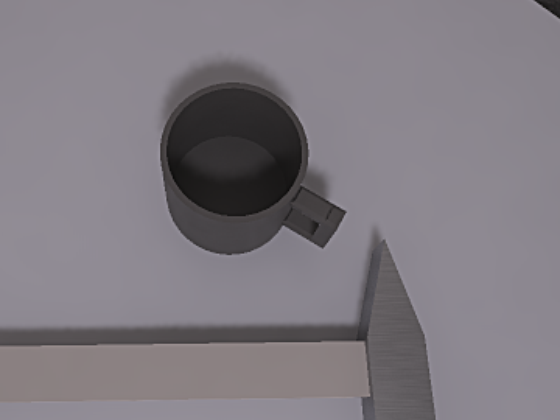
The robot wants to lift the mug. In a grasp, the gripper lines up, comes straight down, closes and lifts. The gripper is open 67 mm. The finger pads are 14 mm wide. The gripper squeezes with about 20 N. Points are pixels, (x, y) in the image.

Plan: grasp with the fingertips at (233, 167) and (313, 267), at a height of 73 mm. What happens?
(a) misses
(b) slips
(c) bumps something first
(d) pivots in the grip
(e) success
e
